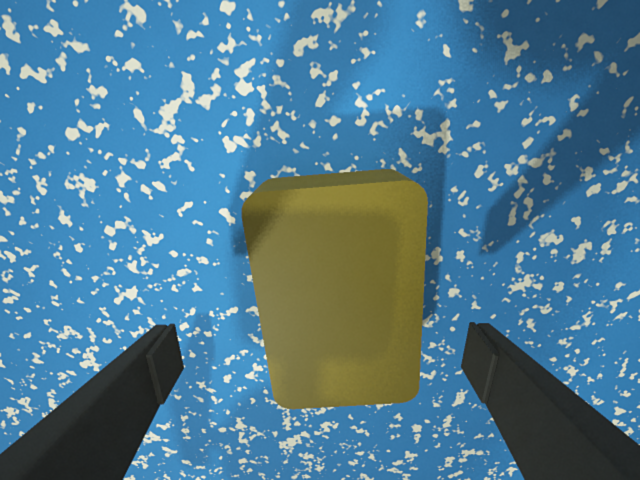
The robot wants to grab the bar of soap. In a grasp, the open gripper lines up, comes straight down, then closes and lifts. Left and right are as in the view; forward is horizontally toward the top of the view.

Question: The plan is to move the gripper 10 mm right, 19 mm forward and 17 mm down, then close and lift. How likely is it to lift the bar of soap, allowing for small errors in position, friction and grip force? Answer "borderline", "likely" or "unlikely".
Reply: likely

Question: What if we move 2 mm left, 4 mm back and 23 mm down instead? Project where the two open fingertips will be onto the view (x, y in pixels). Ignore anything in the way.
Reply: (203, 315) and (432, 314)

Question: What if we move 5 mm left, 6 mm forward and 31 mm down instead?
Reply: (199, 280) and (421, 279)

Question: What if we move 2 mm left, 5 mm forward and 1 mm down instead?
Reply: (172, 330) and (458, 329)
